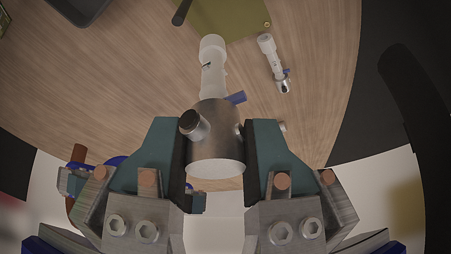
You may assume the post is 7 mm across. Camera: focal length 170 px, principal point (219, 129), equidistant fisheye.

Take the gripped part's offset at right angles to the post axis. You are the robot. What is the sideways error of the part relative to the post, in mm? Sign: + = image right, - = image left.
+23 mm
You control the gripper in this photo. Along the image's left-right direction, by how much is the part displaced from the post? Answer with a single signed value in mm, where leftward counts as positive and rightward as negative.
-23 mm
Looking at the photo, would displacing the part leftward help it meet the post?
Yes
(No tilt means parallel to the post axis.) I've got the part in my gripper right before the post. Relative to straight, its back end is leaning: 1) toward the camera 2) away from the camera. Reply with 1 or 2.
1
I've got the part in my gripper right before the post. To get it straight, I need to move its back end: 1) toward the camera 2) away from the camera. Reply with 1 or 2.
2
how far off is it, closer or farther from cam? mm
farther, 11 mm
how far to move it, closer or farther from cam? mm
closer, 11 mm
